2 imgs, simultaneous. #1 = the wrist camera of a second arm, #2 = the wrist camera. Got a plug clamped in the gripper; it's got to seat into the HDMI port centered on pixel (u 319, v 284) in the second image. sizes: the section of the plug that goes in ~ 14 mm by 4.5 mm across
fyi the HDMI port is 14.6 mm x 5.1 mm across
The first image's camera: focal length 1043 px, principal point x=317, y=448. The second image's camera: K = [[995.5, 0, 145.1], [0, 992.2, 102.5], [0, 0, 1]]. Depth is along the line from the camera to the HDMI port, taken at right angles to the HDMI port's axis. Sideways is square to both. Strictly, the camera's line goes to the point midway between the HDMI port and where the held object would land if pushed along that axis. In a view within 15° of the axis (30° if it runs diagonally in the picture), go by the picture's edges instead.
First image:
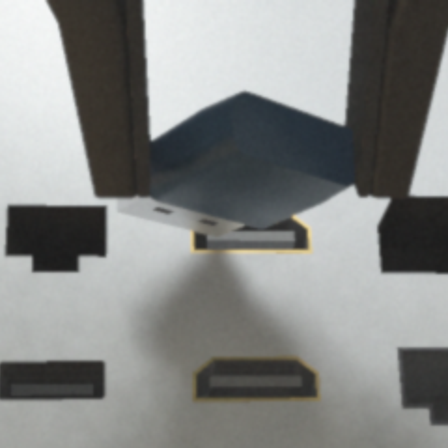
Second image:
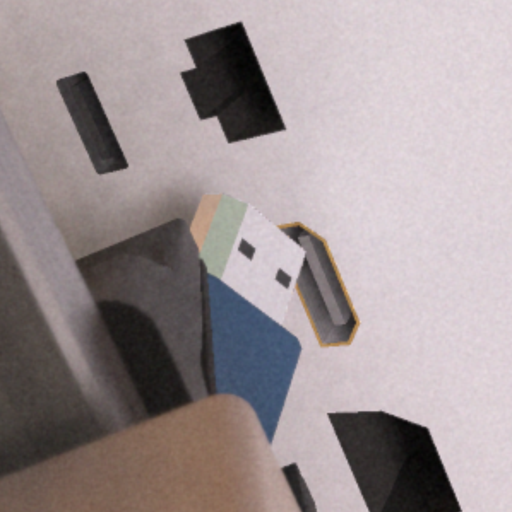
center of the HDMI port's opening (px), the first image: x=251, y=232
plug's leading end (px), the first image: x=168, y=207
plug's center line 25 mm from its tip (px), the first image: x=291, y=143
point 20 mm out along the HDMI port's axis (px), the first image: x=259, y=137
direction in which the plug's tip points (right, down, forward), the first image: [-0.62, 0.08, 0.78]
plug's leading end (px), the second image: x=262, y=226
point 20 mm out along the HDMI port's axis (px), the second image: x=241, y=394
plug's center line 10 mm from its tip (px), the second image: x=230, y=315
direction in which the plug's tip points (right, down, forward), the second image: [0.37, -0.83, 0.43]
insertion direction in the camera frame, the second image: [0.50, -0.37, 0.78]
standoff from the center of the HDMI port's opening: 5.7 mm
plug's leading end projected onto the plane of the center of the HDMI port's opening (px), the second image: x=283, y=201
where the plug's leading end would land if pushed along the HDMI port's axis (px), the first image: x=169, y=232
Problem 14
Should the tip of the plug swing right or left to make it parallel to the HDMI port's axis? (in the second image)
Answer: right
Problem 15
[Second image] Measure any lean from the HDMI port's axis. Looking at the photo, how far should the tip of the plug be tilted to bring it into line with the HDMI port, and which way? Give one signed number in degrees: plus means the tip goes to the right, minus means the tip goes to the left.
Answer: 18°
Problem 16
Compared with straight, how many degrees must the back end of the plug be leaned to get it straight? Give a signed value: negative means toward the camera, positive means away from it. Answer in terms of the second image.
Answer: -30°
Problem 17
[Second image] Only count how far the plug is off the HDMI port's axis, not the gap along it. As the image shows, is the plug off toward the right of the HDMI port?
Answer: No
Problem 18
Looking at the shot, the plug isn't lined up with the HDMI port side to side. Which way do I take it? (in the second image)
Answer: Right
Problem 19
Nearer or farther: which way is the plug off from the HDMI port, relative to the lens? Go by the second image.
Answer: Nearer
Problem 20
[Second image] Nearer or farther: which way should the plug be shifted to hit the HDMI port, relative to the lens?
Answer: Farther
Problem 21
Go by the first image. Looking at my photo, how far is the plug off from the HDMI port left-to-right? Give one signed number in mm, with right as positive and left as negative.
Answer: -10.3 mm
